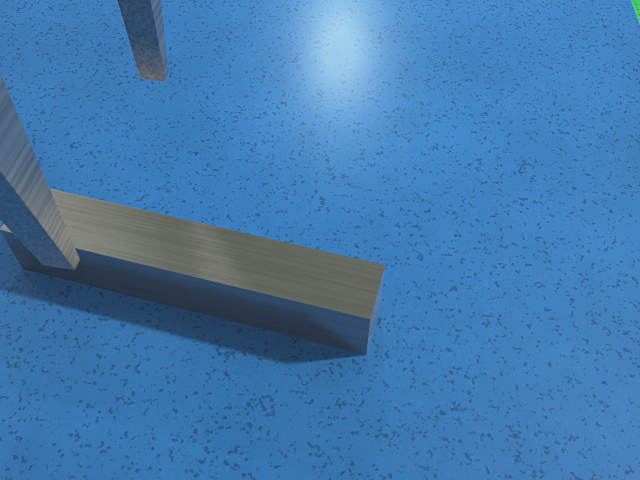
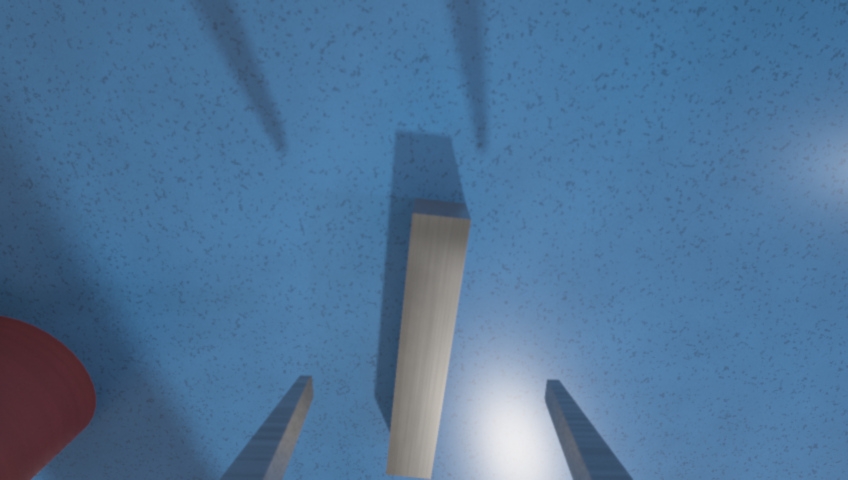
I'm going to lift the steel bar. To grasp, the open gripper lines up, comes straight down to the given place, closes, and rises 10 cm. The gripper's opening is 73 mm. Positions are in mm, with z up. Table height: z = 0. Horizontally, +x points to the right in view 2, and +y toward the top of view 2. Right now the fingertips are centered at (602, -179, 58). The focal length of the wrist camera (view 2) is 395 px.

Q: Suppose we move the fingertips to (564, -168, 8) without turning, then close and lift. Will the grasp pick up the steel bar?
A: No
